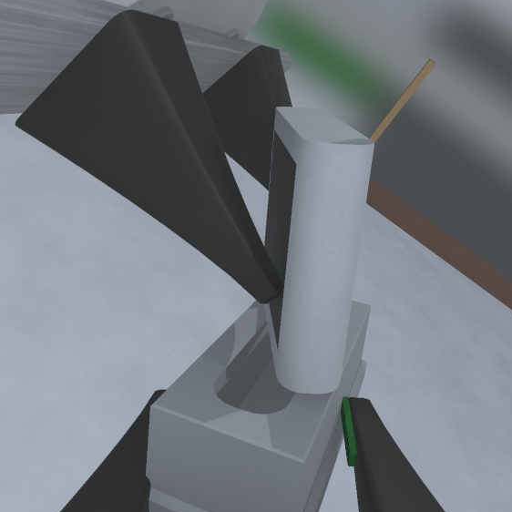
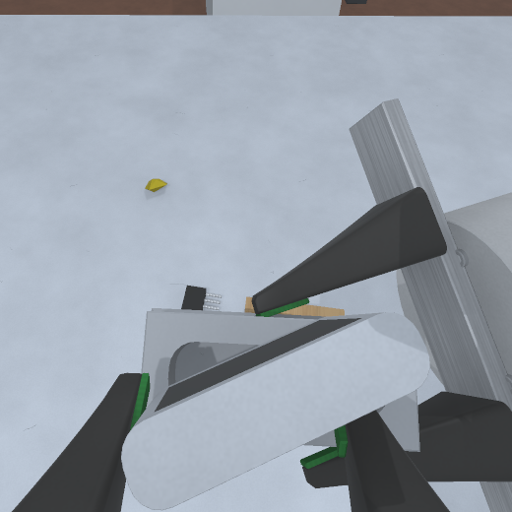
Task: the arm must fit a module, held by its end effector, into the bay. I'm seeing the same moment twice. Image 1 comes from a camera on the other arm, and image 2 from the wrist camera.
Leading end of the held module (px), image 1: (293, 324)
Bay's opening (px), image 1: (285, 343)
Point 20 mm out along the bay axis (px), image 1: (297, 258)
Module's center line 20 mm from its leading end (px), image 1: (302, 242)
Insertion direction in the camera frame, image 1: [-0.11, 0.96, 0.25]
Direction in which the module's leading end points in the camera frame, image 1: [-0.07, 0.95, 0.29]
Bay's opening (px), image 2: (278, 378)
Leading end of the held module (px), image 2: (254, 378)
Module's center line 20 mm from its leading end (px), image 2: (263, 387)
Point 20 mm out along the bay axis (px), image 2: (285, 385)
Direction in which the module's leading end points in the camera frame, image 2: [-0.04, 0.29, 0.96]
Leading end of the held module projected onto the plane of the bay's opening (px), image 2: (254, 377)
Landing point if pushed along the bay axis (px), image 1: (292, 332)
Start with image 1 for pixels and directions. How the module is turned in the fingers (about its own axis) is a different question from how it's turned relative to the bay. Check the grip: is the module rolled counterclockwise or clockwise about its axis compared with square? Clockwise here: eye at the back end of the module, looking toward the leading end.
Counterclockwise
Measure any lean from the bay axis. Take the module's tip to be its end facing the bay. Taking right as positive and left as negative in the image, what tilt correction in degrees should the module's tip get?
-1.6°
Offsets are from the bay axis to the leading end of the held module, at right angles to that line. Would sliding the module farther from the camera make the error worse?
Yes
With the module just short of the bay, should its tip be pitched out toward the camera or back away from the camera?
Out toward the camera
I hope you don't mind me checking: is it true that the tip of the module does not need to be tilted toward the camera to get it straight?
No
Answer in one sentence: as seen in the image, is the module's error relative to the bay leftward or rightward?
Its error is rightward.
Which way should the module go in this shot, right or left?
It should go left.
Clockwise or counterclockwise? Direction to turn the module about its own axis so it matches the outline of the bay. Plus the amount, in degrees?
Clockwise, 25.5°
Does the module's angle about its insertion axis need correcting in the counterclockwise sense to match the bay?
No.
